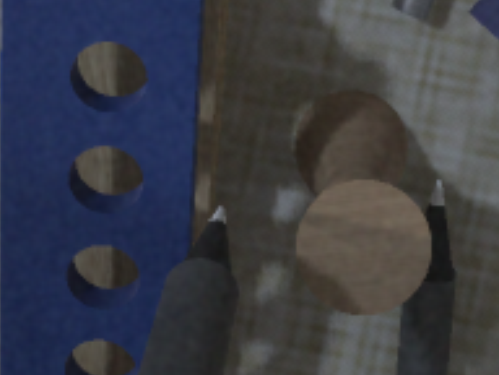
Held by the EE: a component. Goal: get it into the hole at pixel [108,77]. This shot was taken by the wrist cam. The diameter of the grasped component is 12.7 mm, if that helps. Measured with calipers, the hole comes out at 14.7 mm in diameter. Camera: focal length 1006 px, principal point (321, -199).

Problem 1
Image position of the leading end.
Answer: (221, 209)

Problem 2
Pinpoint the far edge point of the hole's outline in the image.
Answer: (100, 111)

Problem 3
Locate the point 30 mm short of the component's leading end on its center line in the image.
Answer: (193, 324)

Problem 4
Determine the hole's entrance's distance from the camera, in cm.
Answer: 20.3 cm

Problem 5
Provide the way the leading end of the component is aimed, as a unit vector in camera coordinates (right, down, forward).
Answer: [0.05, -0.22, 0.97]

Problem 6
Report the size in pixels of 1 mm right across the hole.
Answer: 5.3

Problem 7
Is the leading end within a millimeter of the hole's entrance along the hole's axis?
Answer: No

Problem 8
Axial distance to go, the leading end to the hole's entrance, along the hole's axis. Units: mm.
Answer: 6.1 mm

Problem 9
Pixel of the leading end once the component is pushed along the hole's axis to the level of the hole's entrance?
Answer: (224, 190)

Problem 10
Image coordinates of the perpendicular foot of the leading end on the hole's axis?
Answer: (102, 93)

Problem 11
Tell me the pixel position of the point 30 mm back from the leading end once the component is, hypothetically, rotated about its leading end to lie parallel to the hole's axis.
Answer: (203, 325)

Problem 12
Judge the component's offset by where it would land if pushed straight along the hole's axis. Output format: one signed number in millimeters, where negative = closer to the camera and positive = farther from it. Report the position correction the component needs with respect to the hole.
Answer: -17.4

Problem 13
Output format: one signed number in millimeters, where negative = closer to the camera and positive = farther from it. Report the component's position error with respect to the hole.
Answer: 17.4

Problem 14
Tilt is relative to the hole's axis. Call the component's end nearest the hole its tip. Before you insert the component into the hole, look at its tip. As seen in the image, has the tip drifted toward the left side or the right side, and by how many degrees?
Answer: The right side, 2.8 degrees
